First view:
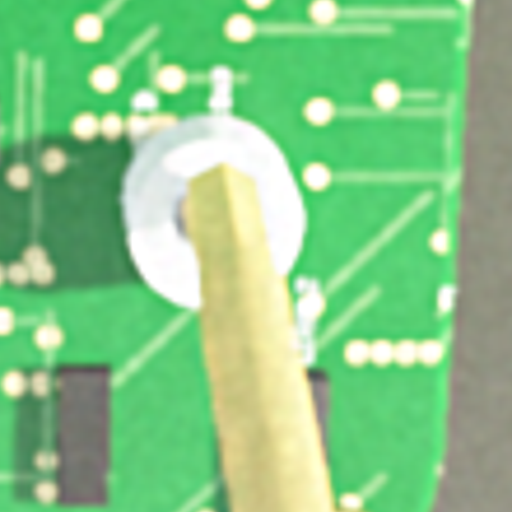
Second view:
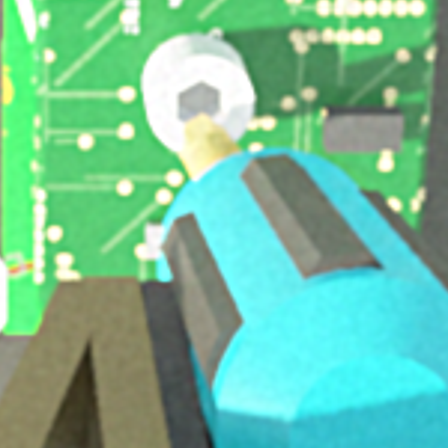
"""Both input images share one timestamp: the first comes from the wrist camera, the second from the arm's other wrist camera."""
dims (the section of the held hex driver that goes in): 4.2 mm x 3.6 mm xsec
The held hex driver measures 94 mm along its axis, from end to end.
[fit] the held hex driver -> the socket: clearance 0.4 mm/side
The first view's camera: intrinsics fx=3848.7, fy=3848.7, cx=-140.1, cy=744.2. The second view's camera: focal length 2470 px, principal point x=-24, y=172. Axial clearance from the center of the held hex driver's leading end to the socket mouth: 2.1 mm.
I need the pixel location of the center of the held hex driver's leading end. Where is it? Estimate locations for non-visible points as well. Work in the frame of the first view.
x=220, y=193
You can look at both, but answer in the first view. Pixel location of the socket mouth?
x=215, y=225
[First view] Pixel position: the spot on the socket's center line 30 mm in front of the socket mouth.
x=274, y=390
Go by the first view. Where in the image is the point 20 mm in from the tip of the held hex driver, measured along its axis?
x=257, y=383
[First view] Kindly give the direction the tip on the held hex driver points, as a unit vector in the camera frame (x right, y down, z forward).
[-0.01, -0.56, 0.83]
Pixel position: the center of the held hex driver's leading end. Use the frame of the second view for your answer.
x=202, y=139
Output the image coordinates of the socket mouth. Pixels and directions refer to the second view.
x=200, y=106
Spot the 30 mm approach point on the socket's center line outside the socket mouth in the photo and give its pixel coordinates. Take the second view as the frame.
x=236, y=248
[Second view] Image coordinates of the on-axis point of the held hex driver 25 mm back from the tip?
x=231, y=189
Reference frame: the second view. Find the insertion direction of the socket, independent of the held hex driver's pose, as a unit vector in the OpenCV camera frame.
[0.00, -0.37, 0.93]
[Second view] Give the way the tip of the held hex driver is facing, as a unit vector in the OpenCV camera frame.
[0.01, -0.16, 0.99]
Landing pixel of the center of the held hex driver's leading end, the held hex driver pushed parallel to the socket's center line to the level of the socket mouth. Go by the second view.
x=200, y=130
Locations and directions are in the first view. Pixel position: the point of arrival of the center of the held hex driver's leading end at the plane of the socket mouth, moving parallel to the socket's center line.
x=217, y=183
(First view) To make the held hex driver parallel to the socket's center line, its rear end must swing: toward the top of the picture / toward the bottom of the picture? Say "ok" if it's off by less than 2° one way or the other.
up
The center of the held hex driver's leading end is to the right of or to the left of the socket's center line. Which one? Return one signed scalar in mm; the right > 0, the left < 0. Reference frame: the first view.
0.0
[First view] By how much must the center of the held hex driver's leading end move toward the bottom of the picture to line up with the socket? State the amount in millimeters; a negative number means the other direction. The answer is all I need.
+2.2
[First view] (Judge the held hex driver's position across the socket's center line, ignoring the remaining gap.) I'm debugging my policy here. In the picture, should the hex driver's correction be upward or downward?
Downward
